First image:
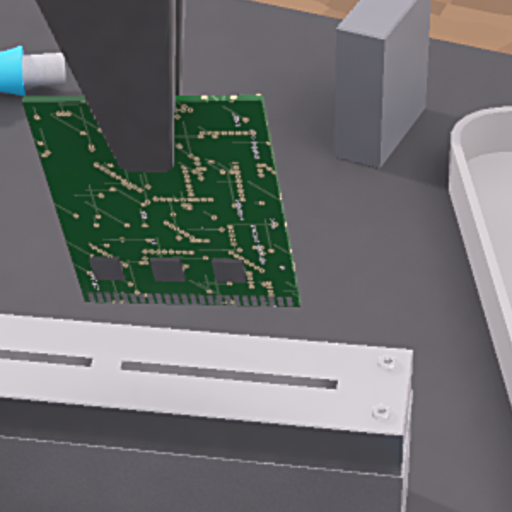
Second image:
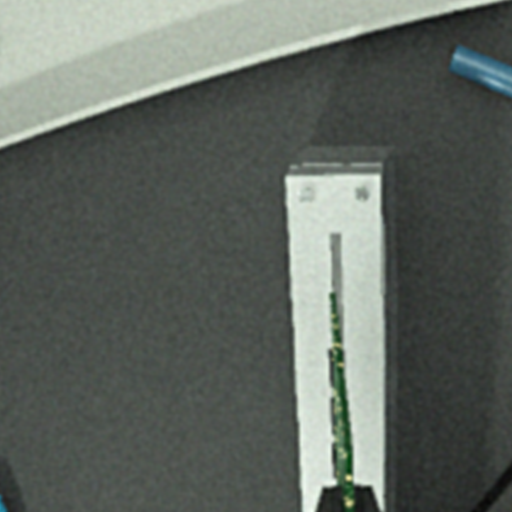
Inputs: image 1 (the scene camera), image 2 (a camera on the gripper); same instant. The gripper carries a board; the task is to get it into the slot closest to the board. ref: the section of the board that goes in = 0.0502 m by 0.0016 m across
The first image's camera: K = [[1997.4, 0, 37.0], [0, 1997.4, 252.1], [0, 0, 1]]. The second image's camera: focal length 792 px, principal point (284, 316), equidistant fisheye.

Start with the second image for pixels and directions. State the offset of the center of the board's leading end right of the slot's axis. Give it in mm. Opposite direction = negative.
1.4
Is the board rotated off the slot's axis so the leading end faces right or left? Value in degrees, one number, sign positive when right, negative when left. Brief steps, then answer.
Leading end at (335, 378)
50 mm back along its center line: (345, 497)
If it were straight, that would be at (321, 480)
The difference has a component of 26.7 px right
At about 4.76 px/mm, that's 26.7 / 4.76 = 5.6 mm
Its rear end leans asin(5.6 / 50) = 6° that way, so its leading end points left
So: -6
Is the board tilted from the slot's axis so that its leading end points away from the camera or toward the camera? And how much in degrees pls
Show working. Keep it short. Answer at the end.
If it were straight, the board would be seen about 26° from end-on
It's seen about 31° from end-on
Its rear end leans 31 - 26 = 5° away from the camera, so its leading end points toward the camera
So: Toward, 5°
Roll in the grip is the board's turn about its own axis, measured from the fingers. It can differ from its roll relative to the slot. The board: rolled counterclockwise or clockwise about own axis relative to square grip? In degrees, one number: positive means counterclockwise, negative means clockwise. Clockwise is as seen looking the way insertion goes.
0
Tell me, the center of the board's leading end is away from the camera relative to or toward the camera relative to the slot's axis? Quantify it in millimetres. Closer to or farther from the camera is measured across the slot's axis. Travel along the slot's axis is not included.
Away, 7.4 mm
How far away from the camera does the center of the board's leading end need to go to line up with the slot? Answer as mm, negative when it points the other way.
-7.4
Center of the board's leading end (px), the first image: (191, 302)
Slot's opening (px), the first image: (227, 374)
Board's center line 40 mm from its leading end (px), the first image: (162, 187)
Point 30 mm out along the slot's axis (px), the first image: (223, 287)
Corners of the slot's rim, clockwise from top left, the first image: (122, 360), (338, 380), (336, 389), (119, 369)
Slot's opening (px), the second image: (338, 318)
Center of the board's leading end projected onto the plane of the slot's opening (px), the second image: (339, 342)
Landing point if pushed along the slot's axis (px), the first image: (196, 372)
